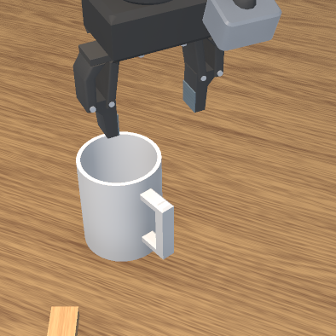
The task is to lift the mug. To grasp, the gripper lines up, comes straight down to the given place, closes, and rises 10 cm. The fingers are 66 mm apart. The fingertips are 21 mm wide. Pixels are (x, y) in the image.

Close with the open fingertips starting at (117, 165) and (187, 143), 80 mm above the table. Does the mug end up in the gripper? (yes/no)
yes
